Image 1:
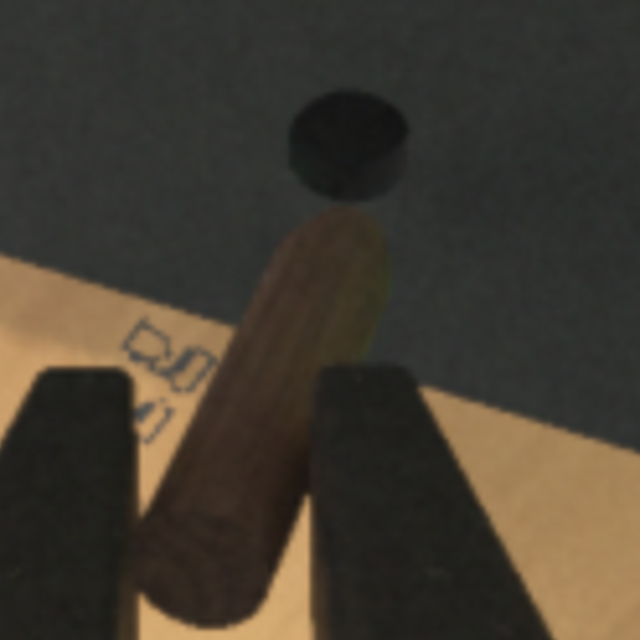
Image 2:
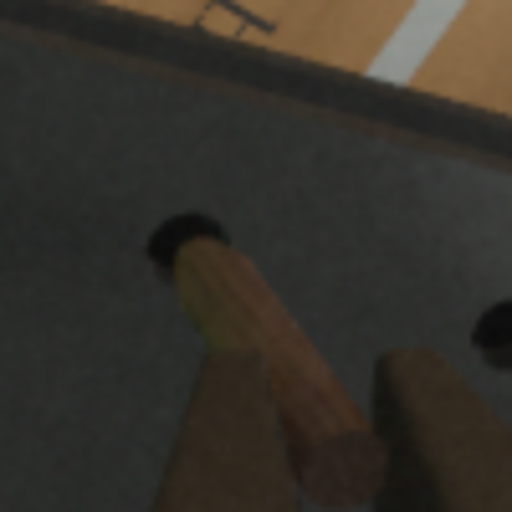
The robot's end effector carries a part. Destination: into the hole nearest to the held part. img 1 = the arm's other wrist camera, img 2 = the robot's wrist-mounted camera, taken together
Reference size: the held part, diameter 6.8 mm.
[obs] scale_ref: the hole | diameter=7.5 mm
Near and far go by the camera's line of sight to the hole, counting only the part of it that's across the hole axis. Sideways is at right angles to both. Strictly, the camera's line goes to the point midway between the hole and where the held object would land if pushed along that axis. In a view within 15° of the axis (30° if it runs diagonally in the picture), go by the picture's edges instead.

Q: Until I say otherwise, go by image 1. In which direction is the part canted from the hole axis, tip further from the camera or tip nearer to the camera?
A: Further
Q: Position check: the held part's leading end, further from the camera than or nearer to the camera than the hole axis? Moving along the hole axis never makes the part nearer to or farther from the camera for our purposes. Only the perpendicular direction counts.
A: Further
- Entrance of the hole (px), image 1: (349, 147)
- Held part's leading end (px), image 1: (347, 241)
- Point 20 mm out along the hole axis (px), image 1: (332, 343)
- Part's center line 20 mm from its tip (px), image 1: (262, 428)
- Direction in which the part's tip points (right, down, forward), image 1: [0.26, -0.56, 0.78]
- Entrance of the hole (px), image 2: (188, 252)
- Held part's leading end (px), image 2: (199, 261)
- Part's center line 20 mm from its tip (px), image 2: (285, 383)
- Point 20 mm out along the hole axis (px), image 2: (229, 357)
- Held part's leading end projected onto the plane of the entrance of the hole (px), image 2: (186, 229)
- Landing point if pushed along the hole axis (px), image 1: (352, 180)
